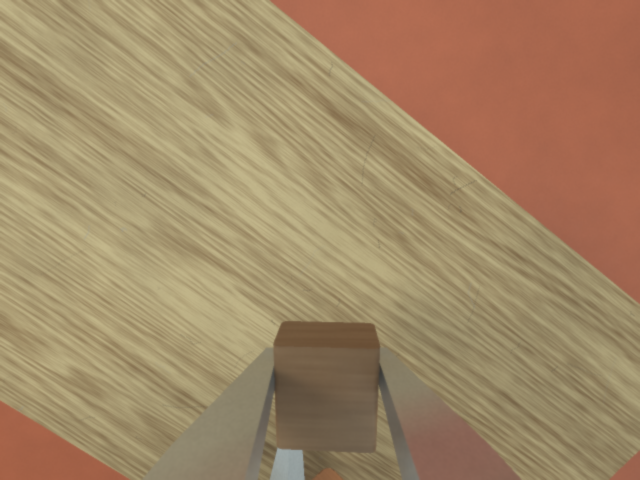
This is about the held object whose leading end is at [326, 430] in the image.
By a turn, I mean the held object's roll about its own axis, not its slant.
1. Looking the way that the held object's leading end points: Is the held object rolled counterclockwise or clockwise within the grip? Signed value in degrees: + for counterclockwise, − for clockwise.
-3
